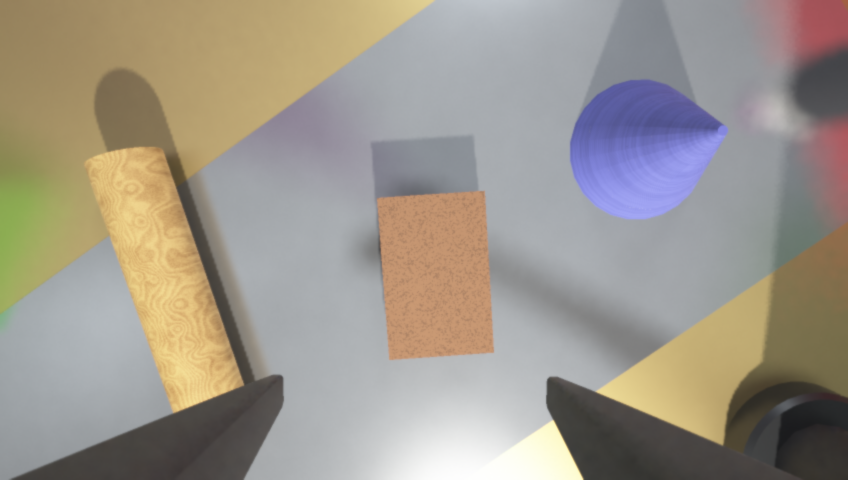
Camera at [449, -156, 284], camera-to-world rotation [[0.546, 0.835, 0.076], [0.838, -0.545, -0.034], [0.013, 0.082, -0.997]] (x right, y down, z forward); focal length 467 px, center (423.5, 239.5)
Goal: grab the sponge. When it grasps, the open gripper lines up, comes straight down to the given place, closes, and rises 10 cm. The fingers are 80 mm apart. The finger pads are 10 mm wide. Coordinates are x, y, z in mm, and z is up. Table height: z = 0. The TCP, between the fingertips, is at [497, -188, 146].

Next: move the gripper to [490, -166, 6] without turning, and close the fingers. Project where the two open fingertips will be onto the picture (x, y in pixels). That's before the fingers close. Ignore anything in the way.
[373, 266] and [507, 268]

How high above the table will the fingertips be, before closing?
6 mm

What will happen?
It's held firmly, and lifts cleanly.

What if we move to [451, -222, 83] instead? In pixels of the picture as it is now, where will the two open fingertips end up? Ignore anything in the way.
[200, 287] and [385, 288]

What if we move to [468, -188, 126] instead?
[251, 296] and [485, 299]

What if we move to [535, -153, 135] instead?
[445, 414] and [685, 415]

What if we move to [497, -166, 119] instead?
[355, 326] and [576, 328]

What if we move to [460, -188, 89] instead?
[272, 263] and [463, 265]

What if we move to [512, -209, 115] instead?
[282, 417] and [496, 419]

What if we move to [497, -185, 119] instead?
[310, 356] and [532, 357]

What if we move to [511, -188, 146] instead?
[309, 425] and [569, 427]
